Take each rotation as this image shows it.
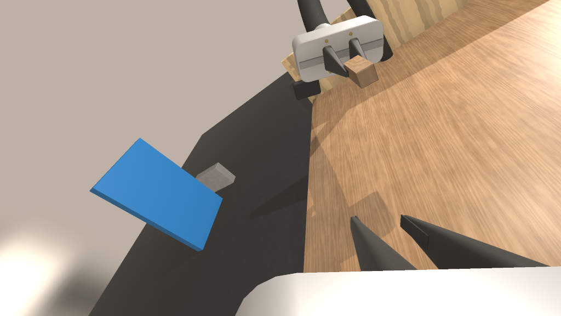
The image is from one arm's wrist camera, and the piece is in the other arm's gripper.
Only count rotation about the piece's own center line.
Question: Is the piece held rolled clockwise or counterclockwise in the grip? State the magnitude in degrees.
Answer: counterclockwise, 15.2°
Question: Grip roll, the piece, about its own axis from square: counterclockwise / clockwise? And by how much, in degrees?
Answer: counterclockwise, 15.2°
